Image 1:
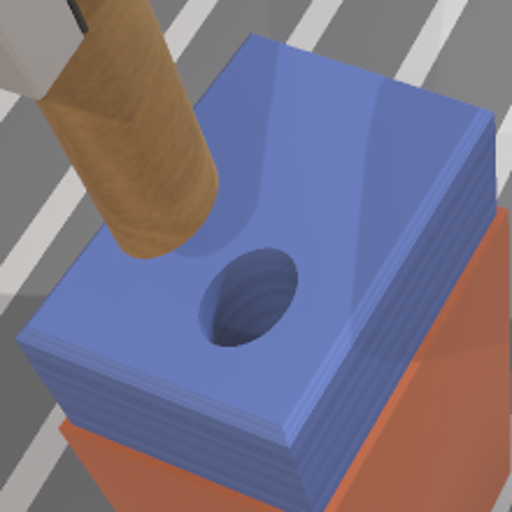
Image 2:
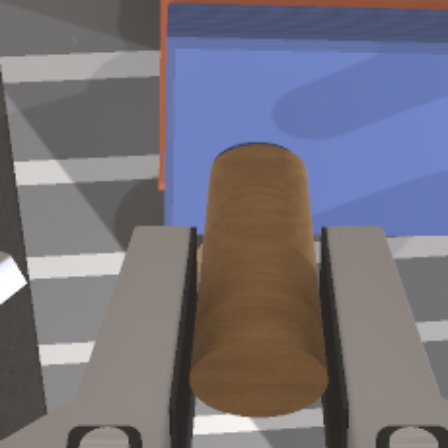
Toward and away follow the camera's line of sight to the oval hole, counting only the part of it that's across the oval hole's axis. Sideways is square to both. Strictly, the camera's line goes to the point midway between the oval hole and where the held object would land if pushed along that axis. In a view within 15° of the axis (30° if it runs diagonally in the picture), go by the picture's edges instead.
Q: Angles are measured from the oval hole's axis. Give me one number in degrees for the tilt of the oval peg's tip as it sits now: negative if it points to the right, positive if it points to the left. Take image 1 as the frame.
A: -3°
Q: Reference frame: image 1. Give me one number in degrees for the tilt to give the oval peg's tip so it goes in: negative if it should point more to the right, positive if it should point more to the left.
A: +3°
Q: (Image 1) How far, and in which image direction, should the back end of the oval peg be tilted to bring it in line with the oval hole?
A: 3° to the right
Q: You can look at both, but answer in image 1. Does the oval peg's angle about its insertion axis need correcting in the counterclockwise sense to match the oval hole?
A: No.
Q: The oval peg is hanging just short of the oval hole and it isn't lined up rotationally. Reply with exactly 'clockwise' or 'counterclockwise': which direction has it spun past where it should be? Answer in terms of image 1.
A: counterclockwise
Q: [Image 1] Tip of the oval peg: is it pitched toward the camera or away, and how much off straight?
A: Away, 3°
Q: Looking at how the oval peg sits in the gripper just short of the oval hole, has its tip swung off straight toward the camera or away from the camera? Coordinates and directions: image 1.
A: Its tip has swung 3° away from the camera.
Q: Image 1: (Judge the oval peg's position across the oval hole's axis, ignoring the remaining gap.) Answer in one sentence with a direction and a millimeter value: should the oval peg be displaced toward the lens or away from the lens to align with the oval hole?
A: It should be displaced 4.3 mm toward the lens.
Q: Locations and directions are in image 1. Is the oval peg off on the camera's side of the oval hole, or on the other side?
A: the other side
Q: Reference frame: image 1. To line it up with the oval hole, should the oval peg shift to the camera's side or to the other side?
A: the camera's side
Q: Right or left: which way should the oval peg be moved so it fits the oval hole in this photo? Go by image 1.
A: right
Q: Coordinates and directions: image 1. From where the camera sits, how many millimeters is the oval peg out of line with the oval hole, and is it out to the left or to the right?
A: 5.6 mm, to the left
